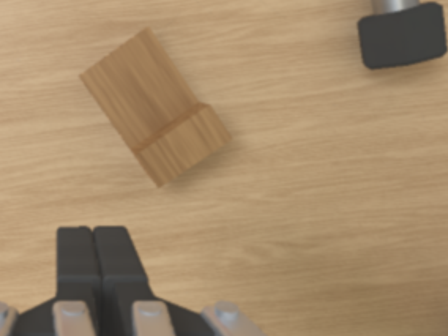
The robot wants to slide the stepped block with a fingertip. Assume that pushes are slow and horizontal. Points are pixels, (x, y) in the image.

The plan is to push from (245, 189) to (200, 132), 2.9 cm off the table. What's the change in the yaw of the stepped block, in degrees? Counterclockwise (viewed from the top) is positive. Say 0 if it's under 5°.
13
